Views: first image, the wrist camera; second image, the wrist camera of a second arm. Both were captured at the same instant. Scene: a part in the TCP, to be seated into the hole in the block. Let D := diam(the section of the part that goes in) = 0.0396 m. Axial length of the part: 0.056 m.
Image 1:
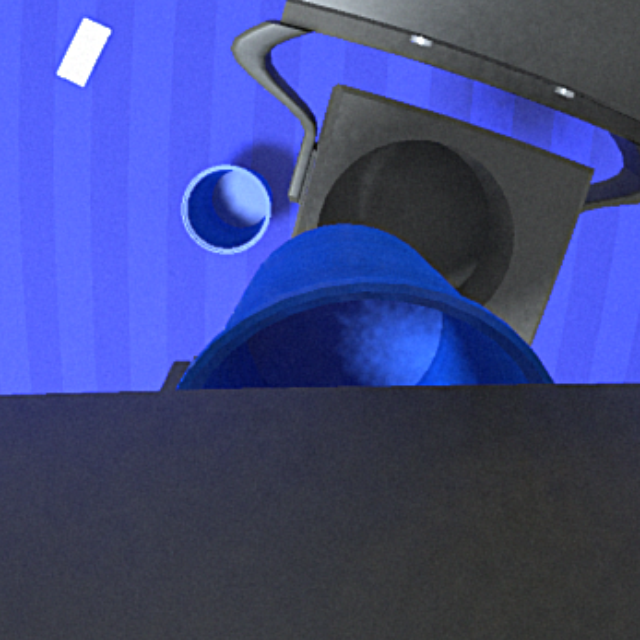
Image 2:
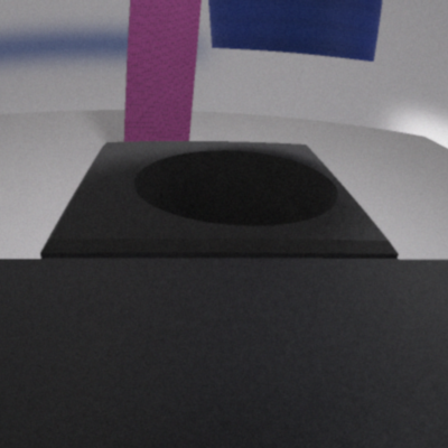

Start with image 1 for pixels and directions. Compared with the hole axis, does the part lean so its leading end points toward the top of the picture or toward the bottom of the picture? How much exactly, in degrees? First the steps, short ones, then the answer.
Leading end at (344, 325)
20 mm back along its center line: (350, 366)
If it were straight, that would be at (350, 362)
The difference has a component of 4.1 px toward the bottom of the picture
At about 5.65 px/mm, that's 4.1 / 5.65 = 0.7 mm
Its tail end leans asin(0.7 / 20) = 2° that way, so its leading end points toward the top of the picture
Answer: 2° up
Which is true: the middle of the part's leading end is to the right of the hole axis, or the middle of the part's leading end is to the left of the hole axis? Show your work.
Leading end at (344, 325), hole at (417, 239)
Gap along the axis ≈ 28.5 mm
Pushed straight in, it lands at (337, 287)
Its miss has a component of 78.9 px left
Scale that way ≈ 4.35 px/mm
Offset = 78.9 / 4.35 = 18.1 mm
Answer: left
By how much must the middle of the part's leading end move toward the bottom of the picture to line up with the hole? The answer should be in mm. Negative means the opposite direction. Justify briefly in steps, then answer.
Leading end at (344, 325), hole at (417, 239)
Gap along the axis ≈ 28.5 mm
Pushed straight in, it lands at (337, 287)
Its miss has a component of 47.7 px toward the bottom of the picture
Scale that way ≈ 4.24 px/mm
Offset = 47.7 / 4.24 = 11.2 mm
Answer: -11.2
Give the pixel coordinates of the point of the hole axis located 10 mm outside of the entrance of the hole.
(424, 248)
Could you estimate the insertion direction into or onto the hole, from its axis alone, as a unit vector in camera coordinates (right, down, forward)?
[-0.02, -0.42, 0.91]
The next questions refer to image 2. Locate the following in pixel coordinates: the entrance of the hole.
(236, 179)
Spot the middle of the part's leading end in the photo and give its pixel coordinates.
(293, 51)
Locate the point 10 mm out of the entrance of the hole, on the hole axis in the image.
(238, 137)
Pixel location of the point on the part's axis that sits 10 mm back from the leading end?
(294, 12)
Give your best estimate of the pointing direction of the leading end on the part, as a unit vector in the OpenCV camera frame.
[0.00, 0.86, 0.51]
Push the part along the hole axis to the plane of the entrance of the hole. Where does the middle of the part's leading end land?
(284, 160)
